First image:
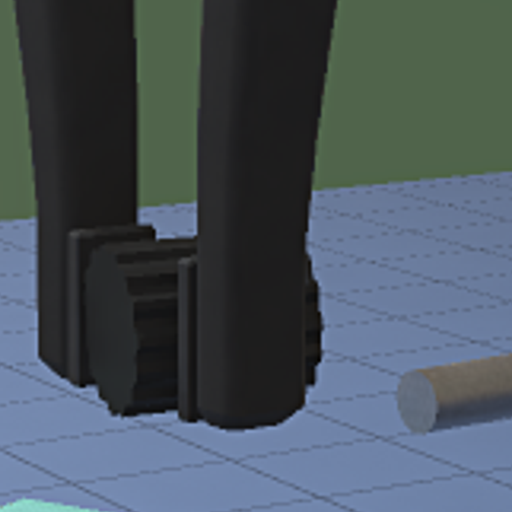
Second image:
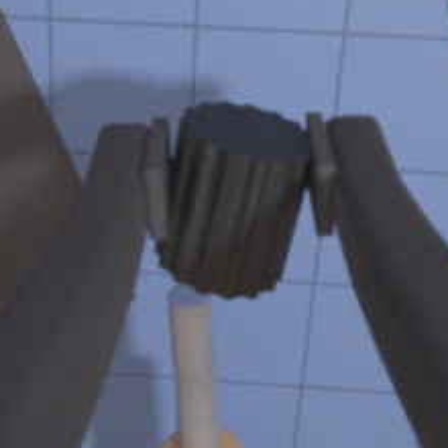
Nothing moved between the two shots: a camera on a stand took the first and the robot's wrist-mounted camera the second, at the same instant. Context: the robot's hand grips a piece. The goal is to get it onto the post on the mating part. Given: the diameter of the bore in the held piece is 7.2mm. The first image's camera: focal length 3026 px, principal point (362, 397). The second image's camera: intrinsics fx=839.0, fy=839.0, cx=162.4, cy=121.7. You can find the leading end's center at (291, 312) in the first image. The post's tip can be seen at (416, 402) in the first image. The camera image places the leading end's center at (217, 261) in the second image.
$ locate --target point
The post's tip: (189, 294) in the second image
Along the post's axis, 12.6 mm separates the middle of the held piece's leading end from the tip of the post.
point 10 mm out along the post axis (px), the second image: (184, 238)
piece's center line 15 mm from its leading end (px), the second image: (241, 163)
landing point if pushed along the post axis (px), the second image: (222, 336)
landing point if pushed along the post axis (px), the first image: (386, 298)
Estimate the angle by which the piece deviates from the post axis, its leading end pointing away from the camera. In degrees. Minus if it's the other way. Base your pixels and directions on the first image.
-14
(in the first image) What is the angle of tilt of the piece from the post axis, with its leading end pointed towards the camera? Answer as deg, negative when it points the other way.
14
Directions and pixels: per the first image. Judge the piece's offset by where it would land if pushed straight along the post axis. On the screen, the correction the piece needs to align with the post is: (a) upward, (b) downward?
(b) downward
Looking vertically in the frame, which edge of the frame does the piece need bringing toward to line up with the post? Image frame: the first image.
The bottom edge
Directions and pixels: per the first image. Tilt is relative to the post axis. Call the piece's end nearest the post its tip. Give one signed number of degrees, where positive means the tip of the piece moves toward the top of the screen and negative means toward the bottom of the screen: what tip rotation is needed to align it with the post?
3
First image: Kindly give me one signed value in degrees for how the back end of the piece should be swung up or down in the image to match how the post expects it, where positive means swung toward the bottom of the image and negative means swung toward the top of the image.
+3°
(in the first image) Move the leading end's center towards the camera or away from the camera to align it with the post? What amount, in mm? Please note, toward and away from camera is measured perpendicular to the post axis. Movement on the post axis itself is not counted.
towards, 2 mm
